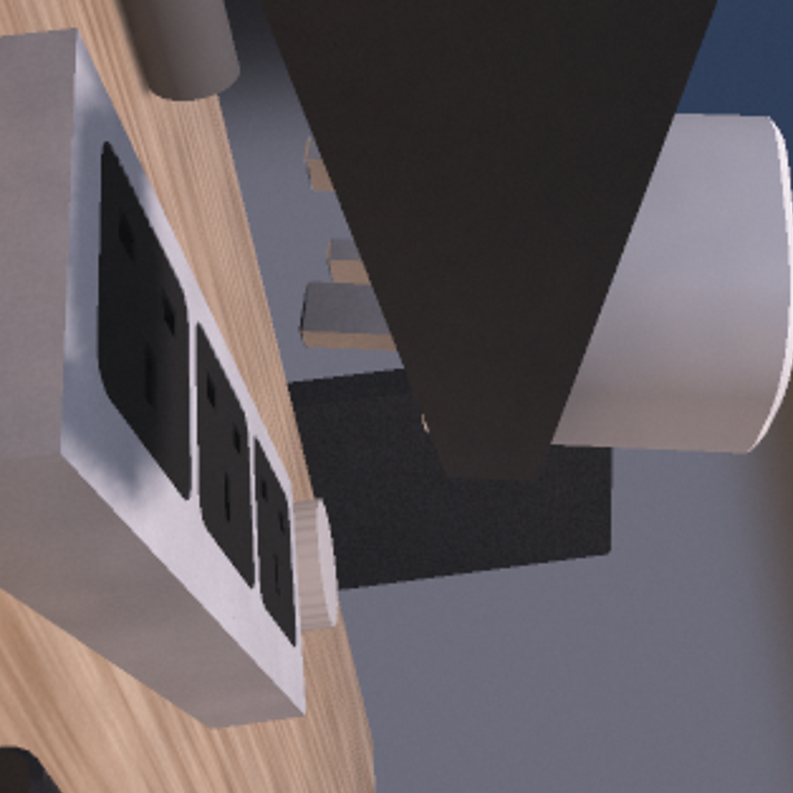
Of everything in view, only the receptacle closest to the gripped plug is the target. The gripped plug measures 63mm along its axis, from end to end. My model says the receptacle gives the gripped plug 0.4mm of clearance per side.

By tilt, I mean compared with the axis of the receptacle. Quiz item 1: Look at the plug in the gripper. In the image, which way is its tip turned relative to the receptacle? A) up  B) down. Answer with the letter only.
A
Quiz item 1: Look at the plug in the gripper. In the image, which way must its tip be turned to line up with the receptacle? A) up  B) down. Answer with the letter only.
B
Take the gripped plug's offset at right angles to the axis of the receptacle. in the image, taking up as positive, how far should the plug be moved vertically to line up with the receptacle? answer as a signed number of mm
-6 mm
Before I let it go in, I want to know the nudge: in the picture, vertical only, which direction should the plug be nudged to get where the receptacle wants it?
Down
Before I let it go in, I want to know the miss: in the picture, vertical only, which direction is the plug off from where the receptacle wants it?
Up
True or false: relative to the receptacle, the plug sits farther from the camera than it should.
False
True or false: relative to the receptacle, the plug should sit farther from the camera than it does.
True
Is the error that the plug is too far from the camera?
No
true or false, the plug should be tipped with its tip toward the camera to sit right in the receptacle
true
